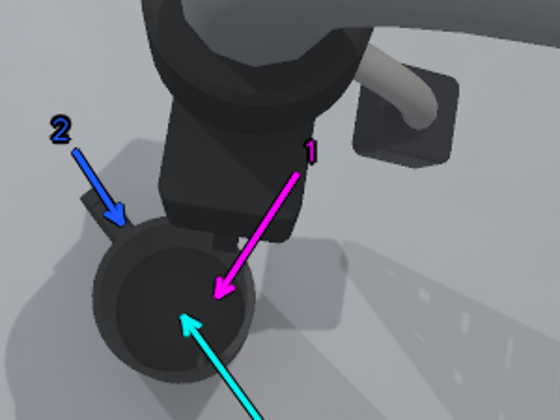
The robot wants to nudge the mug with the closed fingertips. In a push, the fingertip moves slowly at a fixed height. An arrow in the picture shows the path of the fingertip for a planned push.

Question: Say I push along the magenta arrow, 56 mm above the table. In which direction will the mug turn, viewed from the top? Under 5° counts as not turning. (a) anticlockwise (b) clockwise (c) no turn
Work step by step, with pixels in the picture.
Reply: The push goes from [296, 174] to [217, 296].
In the picture, it goes mostly down.
The center of mass is at [169, 295].
The push's line passes right of the center of mass.
Pushing down, right of the center of mass, turns it clockwise.
Answer: b
